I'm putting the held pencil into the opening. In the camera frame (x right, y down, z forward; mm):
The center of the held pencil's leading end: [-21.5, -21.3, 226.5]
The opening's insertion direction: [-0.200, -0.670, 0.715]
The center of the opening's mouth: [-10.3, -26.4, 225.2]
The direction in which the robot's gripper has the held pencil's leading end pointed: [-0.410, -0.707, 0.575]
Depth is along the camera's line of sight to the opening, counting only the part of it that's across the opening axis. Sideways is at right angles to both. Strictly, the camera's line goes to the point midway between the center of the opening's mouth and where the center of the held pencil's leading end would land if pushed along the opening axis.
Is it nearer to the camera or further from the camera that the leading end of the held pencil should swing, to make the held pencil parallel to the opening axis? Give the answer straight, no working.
further
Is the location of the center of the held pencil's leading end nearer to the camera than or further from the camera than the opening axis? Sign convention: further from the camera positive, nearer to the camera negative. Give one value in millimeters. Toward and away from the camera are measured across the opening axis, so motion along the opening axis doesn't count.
2.8
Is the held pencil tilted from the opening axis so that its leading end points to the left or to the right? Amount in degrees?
left, 11.6°
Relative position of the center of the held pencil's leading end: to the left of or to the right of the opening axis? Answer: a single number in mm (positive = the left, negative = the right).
12.0
